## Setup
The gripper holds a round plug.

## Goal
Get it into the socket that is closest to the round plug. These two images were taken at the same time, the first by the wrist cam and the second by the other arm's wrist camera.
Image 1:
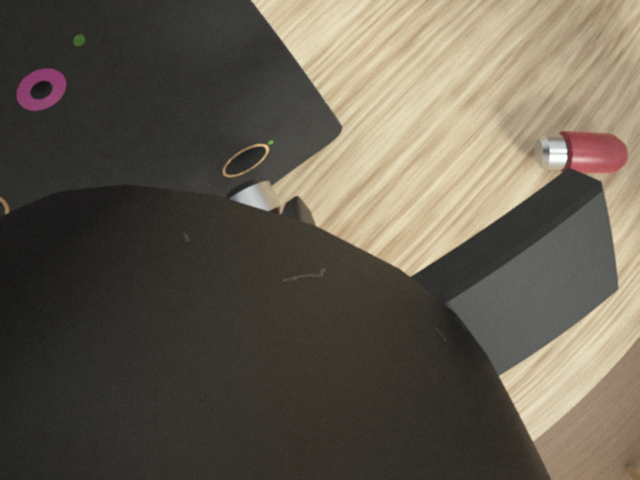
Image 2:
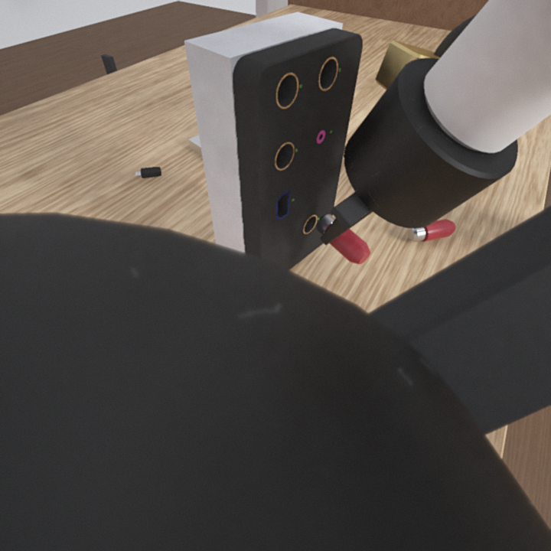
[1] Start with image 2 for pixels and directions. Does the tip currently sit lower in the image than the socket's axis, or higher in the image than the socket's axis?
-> Higher
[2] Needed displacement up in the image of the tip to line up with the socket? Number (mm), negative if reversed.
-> -8.0
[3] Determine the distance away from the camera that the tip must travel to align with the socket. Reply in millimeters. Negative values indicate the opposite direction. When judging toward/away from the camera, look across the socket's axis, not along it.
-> 10.4
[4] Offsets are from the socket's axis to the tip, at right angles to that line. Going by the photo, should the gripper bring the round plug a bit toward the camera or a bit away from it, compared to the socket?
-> A bit away from the camera, 10.4 mm.
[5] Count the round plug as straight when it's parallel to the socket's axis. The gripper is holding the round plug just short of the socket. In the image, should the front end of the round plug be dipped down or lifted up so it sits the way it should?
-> down
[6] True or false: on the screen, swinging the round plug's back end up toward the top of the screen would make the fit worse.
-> False
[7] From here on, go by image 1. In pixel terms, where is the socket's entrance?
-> [245, 160]
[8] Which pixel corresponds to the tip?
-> [242, 187]
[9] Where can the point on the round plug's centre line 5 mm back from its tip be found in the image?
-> [249, 200]
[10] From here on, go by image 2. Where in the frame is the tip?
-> [321, 220]
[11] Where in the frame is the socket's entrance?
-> [310, 224]
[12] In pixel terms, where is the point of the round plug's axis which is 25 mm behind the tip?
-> [342, 238]
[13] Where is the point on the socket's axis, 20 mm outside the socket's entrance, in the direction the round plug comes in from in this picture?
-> [327, 235]
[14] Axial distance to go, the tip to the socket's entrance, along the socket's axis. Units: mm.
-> 12.5 mm
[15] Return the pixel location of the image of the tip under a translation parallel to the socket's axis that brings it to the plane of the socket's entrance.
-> [310, 214]
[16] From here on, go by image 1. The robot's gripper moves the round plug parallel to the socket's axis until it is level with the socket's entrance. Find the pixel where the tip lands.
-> [225, 157]
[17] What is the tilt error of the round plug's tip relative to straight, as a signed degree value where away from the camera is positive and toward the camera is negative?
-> -8.6°
